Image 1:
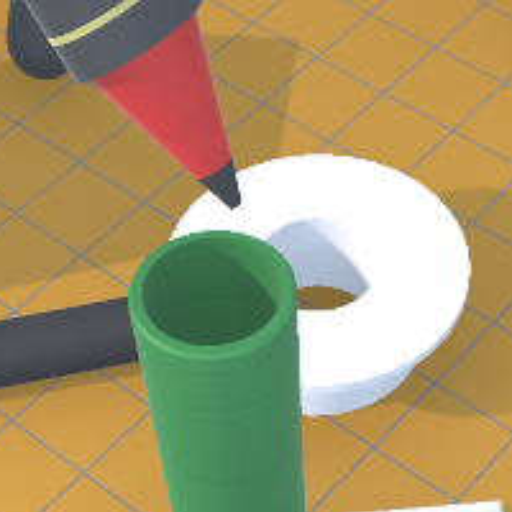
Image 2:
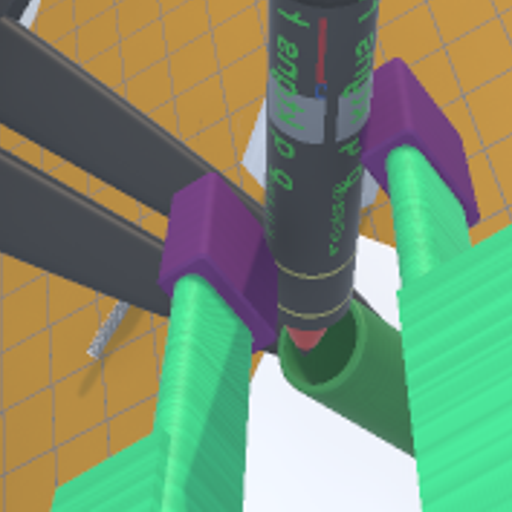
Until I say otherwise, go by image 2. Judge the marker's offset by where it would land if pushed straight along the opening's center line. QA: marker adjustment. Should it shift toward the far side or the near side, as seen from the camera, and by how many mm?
Far side, 4.1 mm
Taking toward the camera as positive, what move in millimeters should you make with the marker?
-4.1 mm
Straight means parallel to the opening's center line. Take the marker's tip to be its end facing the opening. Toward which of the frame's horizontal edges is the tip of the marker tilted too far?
Toward the bottom edge
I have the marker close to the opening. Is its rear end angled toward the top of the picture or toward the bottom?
Top
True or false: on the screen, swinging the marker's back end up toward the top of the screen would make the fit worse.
True
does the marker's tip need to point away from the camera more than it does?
no
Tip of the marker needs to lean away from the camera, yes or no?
No
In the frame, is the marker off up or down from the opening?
down
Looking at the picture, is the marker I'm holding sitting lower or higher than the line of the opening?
lower
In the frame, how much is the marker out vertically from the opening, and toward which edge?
2.9 mm, toward the bottom edge
